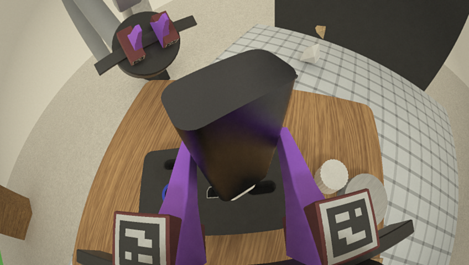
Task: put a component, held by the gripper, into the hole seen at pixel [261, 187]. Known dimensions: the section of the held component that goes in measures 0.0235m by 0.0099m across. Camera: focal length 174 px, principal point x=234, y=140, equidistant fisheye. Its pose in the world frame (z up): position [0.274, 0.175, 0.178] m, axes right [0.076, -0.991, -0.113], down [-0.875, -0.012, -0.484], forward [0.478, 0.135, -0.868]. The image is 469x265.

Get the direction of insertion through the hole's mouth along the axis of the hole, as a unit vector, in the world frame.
[0.00, 0.00, -1.00]

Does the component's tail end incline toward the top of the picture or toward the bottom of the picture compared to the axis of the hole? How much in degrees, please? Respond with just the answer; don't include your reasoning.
1.4 degrees up

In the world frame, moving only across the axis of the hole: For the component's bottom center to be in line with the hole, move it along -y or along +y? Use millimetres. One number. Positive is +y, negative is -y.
-16

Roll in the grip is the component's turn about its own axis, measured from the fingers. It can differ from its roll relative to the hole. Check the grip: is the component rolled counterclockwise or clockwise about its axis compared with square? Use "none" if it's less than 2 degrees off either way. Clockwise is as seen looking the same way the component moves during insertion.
counterclockwise

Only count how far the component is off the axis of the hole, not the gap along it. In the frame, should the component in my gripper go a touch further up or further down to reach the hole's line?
up

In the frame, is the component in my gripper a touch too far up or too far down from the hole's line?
down

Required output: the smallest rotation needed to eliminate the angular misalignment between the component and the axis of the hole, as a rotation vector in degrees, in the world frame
[-3, -2, 0]

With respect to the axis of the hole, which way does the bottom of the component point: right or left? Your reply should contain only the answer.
left

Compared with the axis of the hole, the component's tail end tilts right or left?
right

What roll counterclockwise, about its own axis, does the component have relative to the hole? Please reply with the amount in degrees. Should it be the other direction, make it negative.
28.5

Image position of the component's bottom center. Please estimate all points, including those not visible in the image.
x=240, y=188

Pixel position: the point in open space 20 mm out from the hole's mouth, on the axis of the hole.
x=262, y=180

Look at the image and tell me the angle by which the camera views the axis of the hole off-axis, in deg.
13.6

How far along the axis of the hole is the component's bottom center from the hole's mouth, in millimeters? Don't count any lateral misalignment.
Can't tell exactly when looking along the axis: roughly 14 to 30 mm. A look from the side would settle it.

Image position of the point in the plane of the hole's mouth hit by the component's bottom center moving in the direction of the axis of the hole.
x=242, y=194
